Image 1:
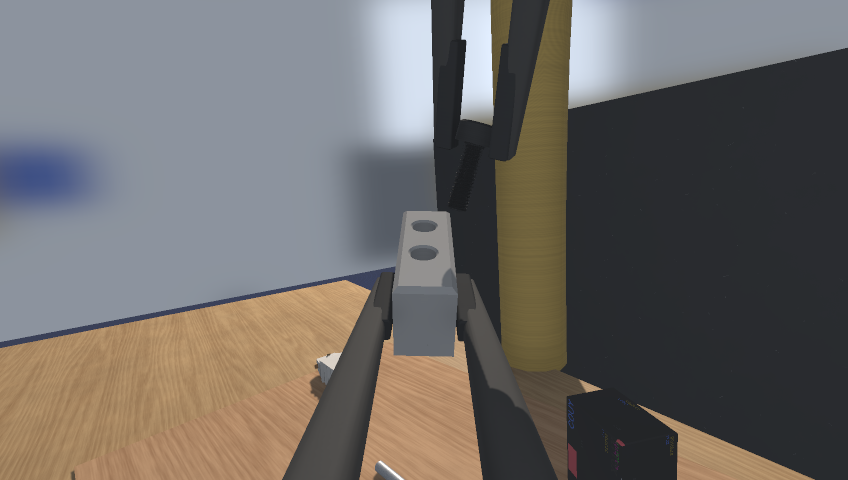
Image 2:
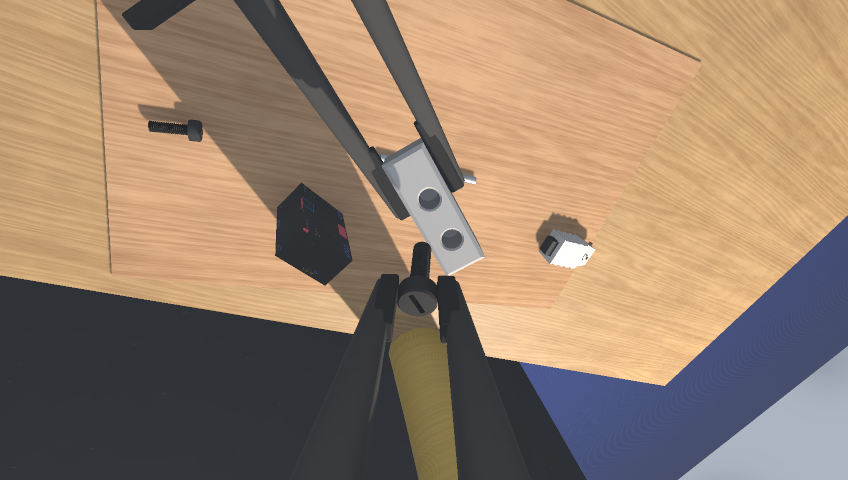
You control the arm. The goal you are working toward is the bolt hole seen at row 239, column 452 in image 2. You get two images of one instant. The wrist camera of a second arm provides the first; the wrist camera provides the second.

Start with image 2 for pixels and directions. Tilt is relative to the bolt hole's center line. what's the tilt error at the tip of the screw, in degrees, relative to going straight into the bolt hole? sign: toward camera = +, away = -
+19°
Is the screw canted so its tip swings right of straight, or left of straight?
Right
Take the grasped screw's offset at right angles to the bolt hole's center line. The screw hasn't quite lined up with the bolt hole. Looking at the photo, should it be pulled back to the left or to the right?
It should be pulled back to the right.
